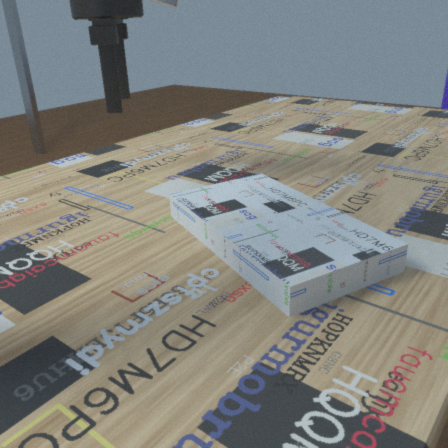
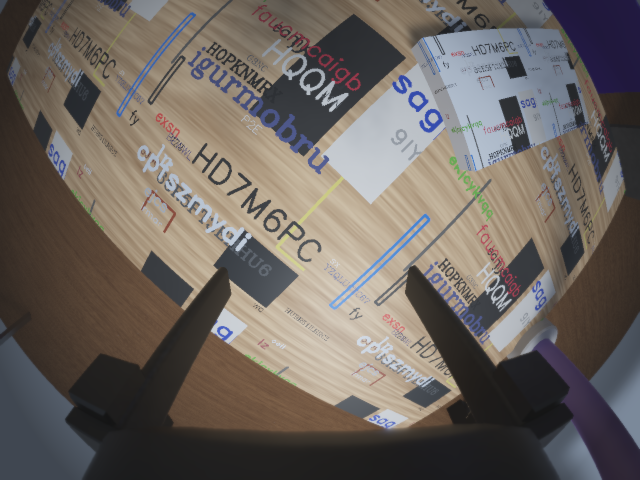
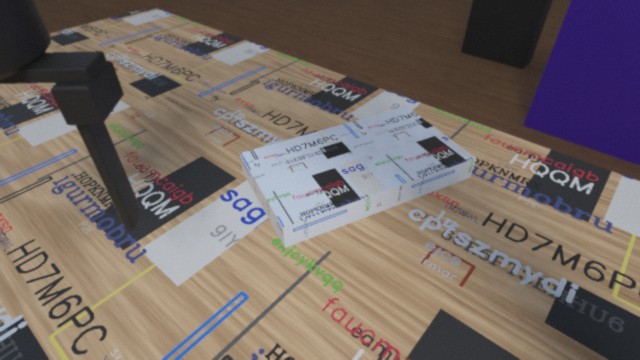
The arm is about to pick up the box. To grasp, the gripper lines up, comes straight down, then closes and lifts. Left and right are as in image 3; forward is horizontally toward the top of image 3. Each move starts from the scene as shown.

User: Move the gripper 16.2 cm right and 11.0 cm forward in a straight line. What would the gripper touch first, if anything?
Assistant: Nothing

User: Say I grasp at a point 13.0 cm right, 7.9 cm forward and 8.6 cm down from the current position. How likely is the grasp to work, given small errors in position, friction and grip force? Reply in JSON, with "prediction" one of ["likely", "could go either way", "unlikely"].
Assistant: {"prediction": "unlikely"}

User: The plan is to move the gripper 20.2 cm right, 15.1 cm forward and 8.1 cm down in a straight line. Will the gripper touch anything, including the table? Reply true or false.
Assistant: true

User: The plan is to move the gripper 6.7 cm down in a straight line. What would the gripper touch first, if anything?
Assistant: Nothing
